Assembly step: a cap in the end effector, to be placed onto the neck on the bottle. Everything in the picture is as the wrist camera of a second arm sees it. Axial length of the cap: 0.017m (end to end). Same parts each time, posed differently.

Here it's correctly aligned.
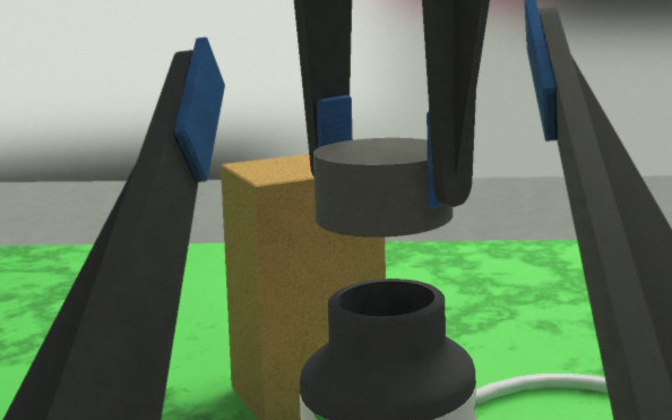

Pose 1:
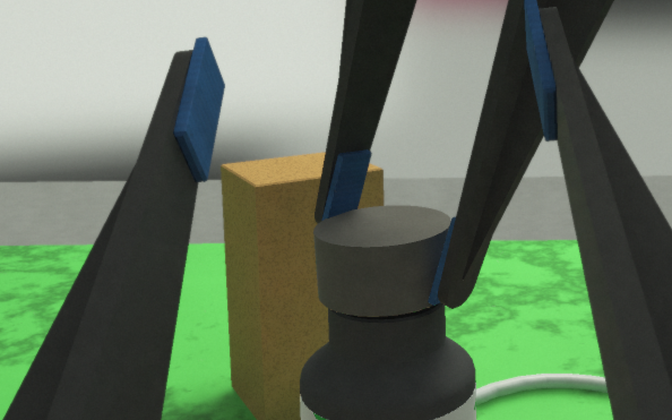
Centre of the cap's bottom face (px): (386, 289)
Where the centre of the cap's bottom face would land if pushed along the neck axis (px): (387, 297)
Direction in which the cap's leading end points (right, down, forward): [0.05, 0.99, 0.15]

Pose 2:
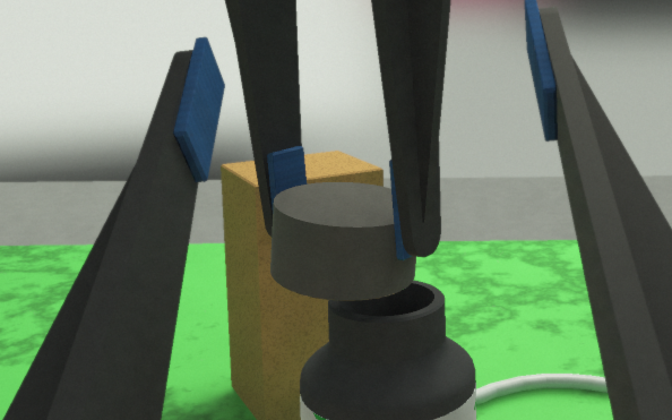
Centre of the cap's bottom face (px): (343, 271)
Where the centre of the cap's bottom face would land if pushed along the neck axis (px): (344, 315)
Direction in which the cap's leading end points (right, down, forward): [-0.08, 0.98, 0.18]

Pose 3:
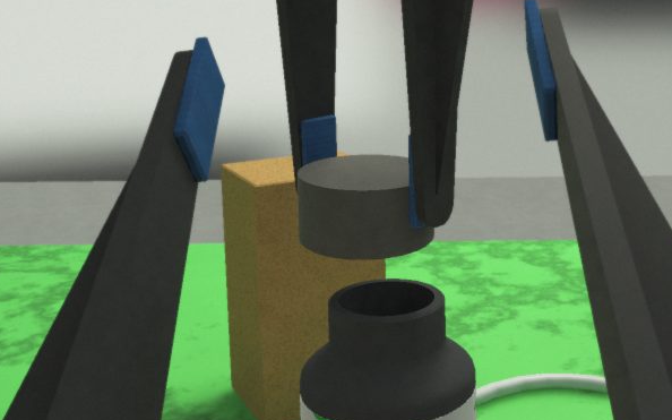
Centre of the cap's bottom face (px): (367, 236)
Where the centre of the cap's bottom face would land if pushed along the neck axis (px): (368, 293)
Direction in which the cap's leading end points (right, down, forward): [-0.01, 0.98, 0.18]

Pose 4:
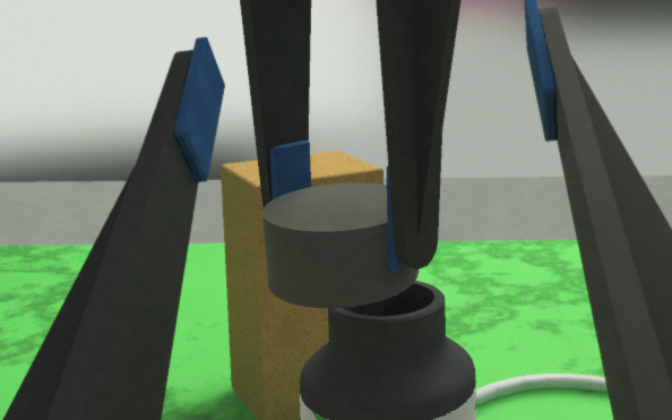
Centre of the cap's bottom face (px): (344, 276)
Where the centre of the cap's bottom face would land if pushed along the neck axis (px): (345, 328)
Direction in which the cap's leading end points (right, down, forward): [0.03, 0.98, 0.19]

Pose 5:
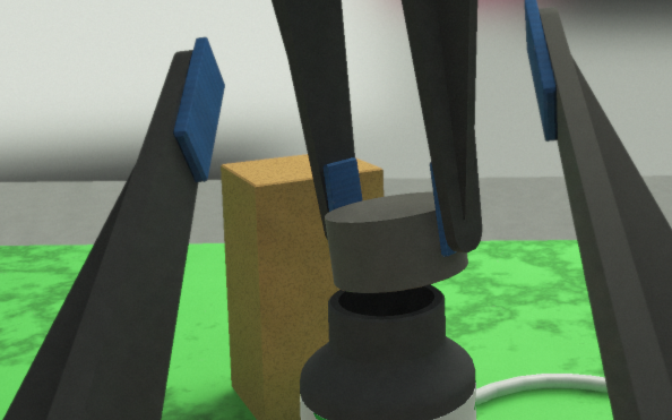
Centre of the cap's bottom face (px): (401, 272)
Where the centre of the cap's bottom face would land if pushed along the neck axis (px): (402, 296)
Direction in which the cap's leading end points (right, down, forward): [0.13, 0.99, 0.06]

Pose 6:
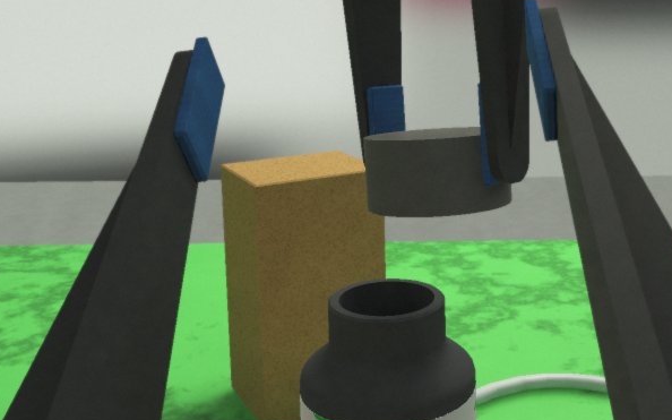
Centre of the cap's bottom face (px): (440, 204)
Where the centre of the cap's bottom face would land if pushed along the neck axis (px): (441, 311)
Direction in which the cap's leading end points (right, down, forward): [0.06, 1.00, 0.03]

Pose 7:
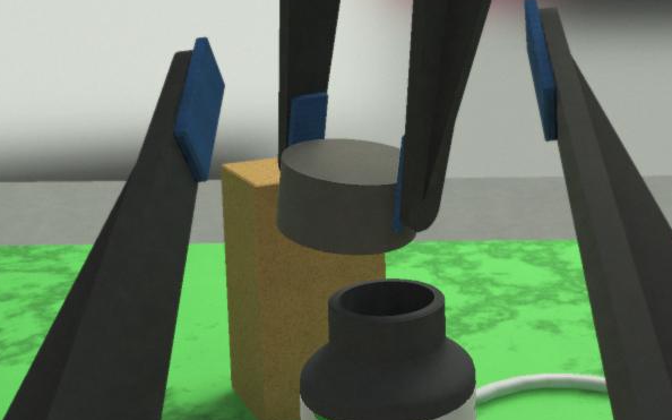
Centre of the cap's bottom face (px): (347, 226)
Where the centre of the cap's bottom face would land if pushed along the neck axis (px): (349, 304)
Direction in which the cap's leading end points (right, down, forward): [-0.12, 0.97, 0.23]
